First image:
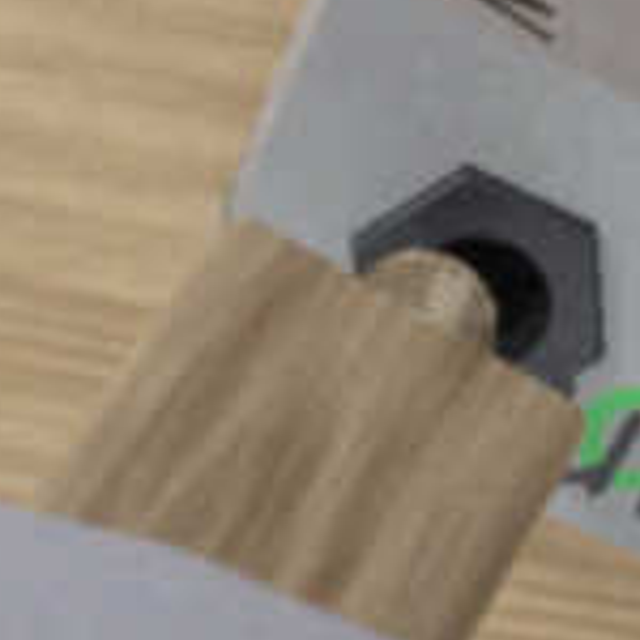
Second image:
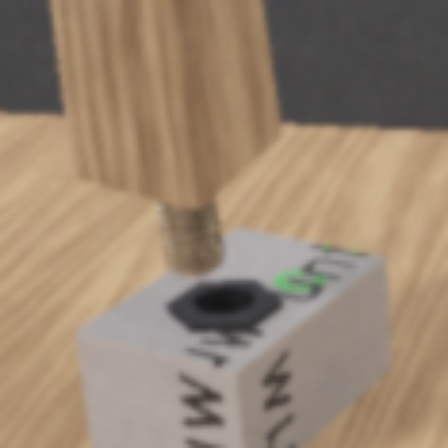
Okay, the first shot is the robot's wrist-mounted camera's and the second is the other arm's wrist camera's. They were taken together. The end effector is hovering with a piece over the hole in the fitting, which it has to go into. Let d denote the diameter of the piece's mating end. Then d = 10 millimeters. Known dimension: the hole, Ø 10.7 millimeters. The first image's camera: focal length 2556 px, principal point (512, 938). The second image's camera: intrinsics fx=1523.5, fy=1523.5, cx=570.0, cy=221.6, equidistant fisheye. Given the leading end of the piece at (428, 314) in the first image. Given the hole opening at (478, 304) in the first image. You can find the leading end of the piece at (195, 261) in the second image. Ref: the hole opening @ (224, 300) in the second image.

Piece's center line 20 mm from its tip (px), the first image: (338, 461)
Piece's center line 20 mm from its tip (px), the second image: (179, 156)
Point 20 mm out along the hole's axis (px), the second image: (215, 188)
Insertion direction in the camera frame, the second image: [-0.02, 0.92, 0.38]
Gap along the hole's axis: 8 mm
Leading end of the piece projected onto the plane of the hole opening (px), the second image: (199, 307)
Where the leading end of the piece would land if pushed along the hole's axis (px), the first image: (439, 255)

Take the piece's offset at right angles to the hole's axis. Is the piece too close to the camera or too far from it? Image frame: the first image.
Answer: Too close

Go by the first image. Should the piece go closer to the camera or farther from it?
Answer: Farther

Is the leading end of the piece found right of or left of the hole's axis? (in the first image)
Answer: Left

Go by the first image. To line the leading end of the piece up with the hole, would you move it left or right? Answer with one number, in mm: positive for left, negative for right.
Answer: -3

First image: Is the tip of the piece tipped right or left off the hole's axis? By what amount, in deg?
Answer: 11.5° right

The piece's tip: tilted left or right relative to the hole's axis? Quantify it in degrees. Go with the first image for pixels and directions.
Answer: 11.5° right
